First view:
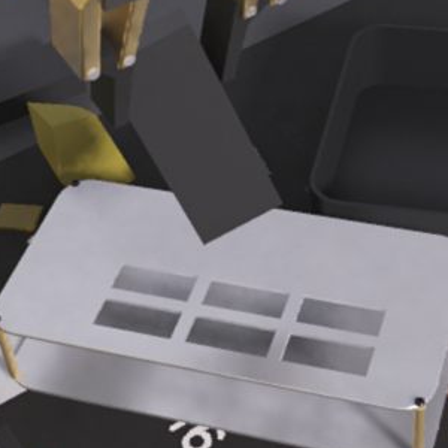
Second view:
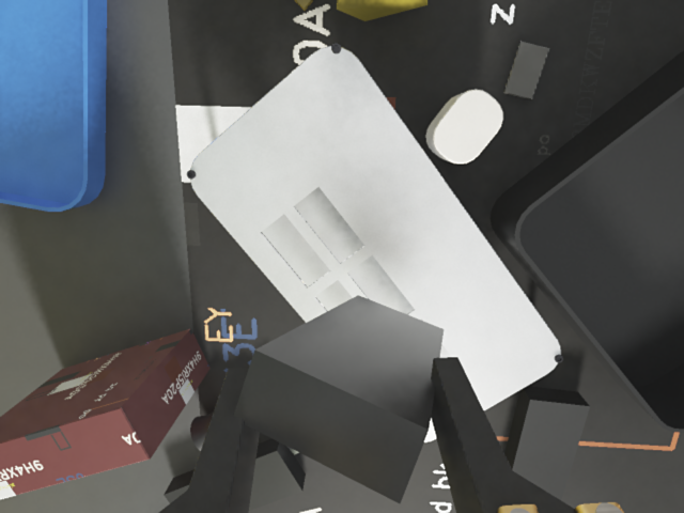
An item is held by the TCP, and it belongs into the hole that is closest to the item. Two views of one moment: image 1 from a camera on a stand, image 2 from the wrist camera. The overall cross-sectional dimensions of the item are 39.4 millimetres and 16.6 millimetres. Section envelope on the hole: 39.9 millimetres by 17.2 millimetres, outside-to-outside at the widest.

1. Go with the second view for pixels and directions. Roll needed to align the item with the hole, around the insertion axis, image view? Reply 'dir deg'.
cw 35

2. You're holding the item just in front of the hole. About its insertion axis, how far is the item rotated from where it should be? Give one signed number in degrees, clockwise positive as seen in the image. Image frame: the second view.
-35°

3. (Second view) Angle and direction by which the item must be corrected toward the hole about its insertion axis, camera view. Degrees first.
35° clockwise

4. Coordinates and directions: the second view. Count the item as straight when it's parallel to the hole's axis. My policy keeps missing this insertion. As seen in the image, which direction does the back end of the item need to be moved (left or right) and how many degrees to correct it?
Right, 10 degrees

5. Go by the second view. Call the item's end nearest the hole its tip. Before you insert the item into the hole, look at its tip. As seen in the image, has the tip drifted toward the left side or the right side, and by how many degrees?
The right side, 10 degrees

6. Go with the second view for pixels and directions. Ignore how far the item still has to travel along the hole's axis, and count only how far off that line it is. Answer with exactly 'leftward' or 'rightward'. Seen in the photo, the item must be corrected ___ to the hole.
leftward

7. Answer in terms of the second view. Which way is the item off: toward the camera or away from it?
Toward the camera, 2 mm.

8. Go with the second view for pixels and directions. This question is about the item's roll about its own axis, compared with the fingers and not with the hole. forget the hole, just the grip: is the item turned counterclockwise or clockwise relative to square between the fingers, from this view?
clockwise

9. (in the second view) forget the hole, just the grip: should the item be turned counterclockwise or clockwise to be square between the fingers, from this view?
counterclockwise

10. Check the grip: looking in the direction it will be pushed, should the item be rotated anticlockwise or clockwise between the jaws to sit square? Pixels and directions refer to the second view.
It should be rotated anticlockwise between the jaws.

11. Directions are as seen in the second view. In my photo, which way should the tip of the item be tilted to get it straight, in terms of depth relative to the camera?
Toward the camera

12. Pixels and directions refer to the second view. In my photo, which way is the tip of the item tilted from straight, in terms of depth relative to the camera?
Away from the camera
